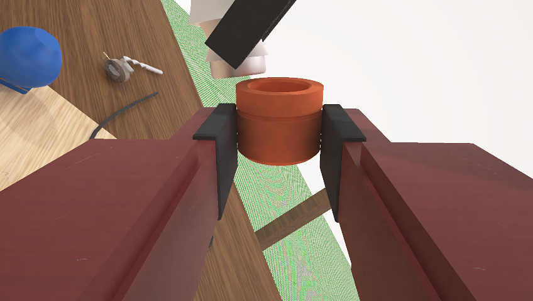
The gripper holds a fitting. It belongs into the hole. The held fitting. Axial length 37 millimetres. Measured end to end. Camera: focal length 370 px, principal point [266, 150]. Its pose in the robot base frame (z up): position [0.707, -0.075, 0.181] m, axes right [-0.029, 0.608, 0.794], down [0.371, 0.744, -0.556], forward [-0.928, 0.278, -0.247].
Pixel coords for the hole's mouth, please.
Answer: [279, 85]
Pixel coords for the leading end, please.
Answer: [239, 75]
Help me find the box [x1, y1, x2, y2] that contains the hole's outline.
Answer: [250, 79, 309, 91]
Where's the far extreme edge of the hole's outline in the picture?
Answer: [278, 79]
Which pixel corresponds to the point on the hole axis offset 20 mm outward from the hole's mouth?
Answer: [280, 22]
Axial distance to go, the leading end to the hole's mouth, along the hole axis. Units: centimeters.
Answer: 0.17 cm
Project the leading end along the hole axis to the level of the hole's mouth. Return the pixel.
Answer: [239, 80]
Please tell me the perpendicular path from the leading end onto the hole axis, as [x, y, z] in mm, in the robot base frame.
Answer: [7.7, 8.7, 11.4]
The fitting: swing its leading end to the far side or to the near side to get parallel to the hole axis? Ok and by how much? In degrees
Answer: 8° to the far side
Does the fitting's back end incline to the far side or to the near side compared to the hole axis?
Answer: Far side
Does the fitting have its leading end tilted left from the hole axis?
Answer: No
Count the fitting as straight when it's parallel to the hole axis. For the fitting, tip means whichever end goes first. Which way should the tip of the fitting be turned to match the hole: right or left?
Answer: Left
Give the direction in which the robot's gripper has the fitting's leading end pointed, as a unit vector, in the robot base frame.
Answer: [0.13, 0.85, -0.51]
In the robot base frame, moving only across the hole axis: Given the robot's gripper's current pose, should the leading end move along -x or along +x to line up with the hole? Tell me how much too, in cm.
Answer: 0.77 cm +x
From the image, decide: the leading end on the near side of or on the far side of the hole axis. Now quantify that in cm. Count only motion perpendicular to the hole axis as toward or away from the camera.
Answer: 0.84 cm to the far side
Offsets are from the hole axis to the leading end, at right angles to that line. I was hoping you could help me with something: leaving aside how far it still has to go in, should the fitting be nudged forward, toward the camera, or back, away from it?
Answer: forward
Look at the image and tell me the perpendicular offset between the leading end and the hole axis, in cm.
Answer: 1.62
